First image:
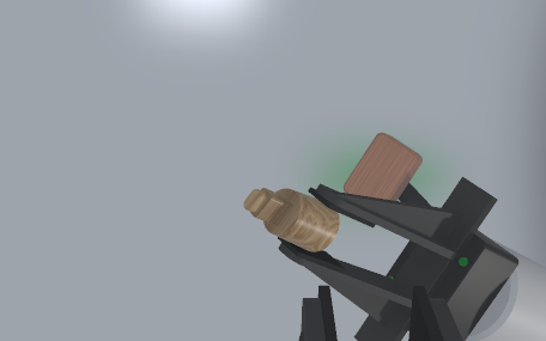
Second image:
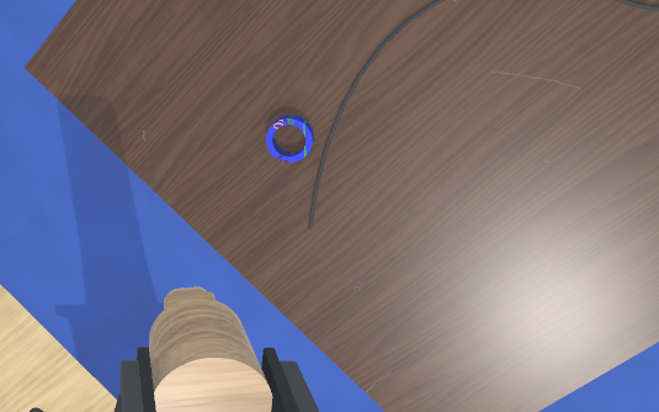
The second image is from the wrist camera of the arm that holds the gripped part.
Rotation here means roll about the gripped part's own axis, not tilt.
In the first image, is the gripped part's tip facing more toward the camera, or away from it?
toward

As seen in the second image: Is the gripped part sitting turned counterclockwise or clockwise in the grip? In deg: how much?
6° counterclockwise

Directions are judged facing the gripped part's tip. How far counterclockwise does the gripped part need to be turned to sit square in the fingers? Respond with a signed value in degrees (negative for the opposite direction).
6
